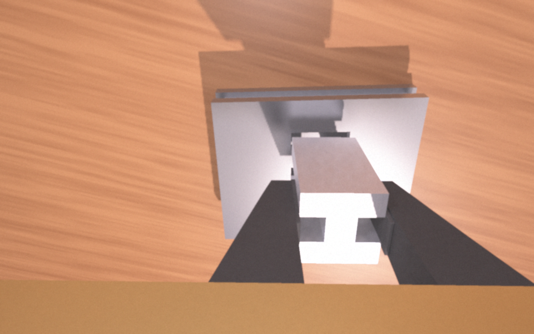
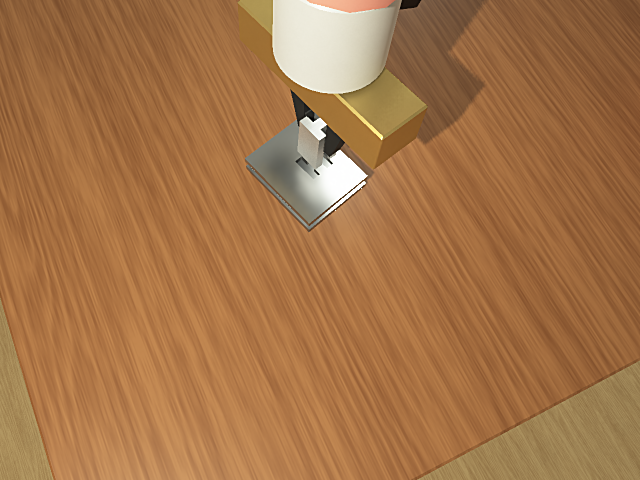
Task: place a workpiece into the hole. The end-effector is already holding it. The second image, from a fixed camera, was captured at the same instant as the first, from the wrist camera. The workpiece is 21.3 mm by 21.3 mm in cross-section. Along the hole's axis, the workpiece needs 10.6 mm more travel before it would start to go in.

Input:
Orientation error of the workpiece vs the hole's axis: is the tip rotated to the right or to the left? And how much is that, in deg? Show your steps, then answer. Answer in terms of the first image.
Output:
Tip at (321, 165)
30 mm back along its center line: (335, 211)
If it were straight, that would be at (335, 217)
The difference has a component of 1.7 px to the right
At about 3.64 px/mm, that's 1.7 / 3.64 = 0.5 mm
Its rear end leans asin(0.5 / 30) = 1° that way, so its tip points to the left
Answer: 1 degree left
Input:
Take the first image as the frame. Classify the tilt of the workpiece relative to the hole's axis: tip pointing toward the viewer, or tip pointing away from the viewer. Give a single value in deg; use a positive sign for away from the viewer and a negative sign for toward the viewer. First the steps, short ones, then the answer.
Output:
Tip at (321, 165)
30 mm back along its center line: (335, 211)
If it were straight, that would be at (335, 217)
The difference has a component of 5.5 px toward the viewer
At about 2.89 px/mm, that's 5.5 / 2.89 = 1.9 mm
Its rear end leans asin(1.9 / 30) = 4° that way, so its tip points away from the viewer
Answer: 4
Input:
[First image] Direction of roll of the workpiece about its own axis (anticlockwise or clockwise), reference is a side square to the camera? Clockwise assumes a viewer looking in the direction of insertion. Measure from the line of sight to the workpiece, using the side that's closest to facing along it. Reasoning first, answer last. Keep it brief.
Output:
Across its tip, its midline runs from (291, 165) to (352, 165)
Square to the camera, that would run from (292, 174) to (351, 157)
So it's rolled about 19° clockwise
Answer: Clockwise
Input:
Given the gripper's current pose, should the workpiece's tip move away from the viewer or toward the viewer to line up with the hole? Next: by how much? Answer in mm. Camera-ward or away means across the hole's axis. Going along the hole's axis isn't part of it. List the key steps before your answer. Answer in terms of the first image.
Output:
The first image: tip at (321, 165), hole at (319, 158)
The second image: tip at (316, 153), hole at (314, 162)
Let g be the gap along the axis, d the offset away from the first image's camera, and s the offset to the right in the first image
s ≈ 0.2 mm
In the first image it looks 2.7 mm out along the axis: 0.48 g + 0.88 d = 2.7
In the second image it looks 7.2 mm out along the axis: 0.5 g - 0.75 d - 0.43 s = 7.2
Solving: g = 10.5 mm, d = -2.7 mm
Answer: 2.7 mm away
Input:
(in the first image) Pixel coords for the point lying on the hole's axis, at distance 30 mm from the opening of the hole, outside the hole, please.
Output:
(330, 203)
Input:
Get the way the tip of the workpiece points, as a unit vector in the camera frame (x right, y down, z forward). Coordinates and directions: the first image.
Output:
[0.03, -0.43, 0.90]
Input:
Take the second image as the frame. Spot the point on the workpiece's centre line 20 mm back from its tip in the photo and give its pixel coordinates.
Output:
(318, 138)
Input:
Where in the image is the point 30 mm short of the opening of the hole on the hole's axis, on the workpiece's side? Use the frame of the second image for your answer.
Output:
(315, 142)
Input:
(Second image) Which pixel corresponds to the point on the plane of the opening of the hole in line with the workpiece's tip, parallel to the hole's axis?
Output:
(316, 159)
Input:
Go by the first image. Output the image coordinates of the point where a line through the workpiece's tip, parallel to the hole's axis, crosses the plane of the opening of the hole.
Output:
(318, 152)
